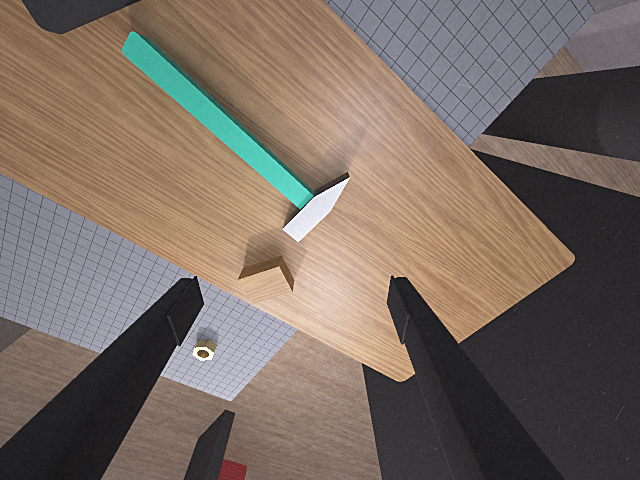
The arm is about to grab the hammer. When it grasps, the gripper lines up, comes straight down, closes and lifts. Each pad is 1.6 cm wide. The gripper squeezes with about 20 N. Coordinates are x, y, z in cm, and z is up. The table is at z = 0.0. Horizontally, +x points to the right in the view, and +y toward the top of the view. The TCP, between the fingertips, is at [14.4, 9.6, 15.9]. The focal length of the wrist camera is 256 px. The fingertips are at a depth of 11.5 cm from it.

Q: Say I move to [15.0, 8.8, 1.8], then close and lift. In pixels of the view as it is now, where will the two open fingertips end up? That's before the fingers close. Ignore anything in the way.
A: [268, 201] and [357, 201]

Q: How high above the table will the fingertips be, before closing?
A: 1.8 cm

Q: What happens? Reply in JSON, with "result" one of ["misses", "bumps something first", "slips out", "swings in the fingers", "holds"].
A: {"result": "holds"}

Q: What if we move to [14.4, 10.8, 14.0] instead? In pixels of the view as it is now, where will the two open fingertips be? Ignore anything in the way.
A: [211, 247] and [382, 247]

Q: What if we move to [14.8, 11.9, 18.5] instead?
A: [165, 287] and [431, 285]

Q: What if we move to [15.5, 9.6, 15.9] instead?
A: [227, 290] and [414, 289]

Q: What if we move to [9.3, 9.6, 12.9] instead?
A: [129, 256] and [283, 255]

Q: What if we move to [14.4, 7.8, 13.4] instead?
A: [225, 287] and [373, 287]

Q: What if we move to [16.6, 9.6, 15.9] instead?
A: [251, 289] and [438, 289]

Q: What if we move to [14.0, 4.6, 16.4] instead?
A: [211, 373] and [372, 372]

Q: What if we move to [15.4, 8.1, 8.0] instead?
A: [261, 238] and [373, 238]
